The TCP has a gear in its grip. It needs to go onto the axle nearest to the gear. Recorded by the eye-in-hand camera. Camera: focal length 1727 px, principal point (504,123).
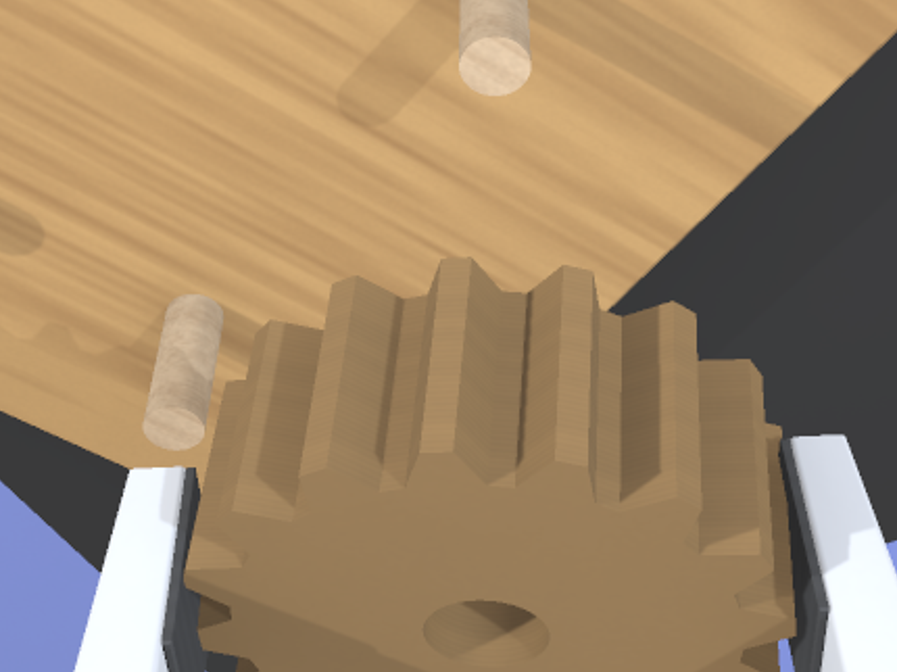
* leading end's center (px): (499,445)
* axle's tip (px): (495,66)
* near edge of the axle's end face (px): (494,36)
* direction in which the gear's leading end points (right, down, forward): [0.06, -0.69, 0.72]
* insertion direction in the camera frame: [-0.02, -0.59, 0.80]
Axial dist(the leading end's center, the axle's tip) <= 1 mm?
no
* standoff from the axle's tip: 58.4 mm
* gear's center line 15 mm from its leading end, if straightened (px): (502,584)
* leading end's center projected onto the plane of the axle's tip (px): (492,64)
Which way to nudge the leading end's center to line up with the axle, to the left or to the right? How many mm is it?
right, 0.2 mm
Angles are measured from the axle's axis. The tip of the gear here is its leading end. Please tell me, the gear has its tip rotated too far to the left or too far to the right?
Too far to the right.
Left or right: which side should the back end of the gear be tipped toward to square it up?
Right
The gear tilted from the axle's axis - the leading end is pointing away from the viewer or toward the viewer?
toward
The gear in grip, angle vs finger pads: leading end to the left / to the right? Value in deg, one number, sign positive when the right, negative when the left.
6
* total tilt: 8 degrees
